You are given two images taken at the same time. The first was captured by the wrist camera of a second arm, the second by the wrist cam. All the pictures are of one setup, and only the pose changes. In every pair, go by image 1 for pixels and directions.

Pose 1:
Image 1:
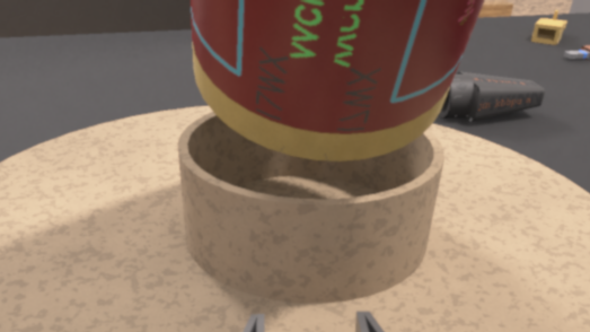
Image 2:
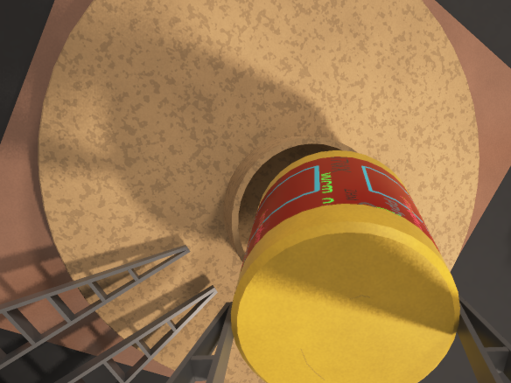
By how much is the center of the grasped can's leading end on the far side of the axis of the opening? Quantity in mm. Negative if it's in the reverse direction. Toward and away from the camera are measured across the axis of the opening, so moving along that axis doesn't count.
3.9
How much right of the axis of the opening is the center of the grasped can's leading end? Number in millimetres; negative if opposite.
1.5
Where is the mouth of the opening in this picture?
[310, 141]
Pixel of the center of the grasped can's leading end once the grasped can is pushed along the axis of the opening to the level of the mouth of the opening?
[315, 136]

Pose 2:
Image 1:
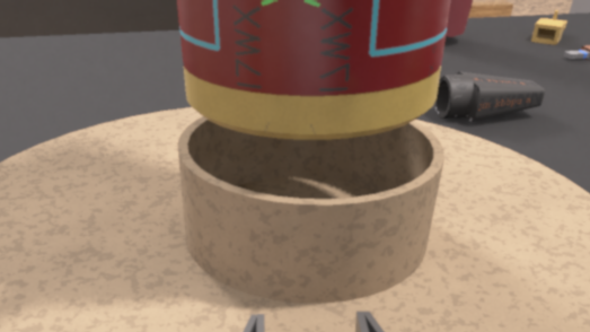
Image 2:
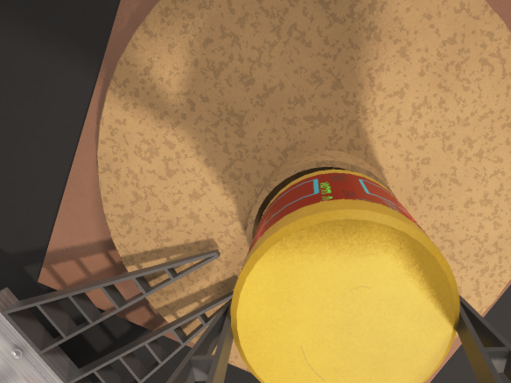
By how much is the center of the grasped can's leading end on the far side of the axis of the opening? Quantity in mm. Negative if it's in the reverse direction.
3.1
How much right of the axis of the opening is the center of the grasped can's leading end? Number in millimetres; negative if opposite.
-0.7
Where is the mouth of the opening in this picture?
[310, 141]
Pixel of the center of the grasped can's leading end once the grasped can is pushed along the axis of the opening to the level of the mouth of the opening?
[307, 137]

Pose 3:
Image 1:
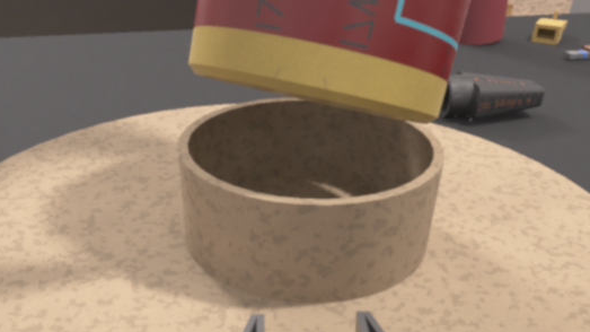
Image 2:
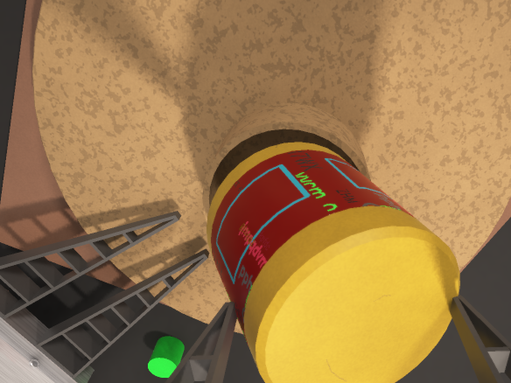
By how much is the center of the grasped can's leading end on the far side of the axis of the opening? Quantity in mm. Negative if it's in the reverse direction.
0.1
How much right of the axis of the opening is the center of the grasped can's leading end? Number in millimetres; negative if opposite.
-0.2
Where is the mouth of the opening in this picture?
[310, 141]
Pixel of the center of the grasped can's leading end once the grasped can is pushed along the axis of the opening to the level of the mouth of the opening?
[309, 141]
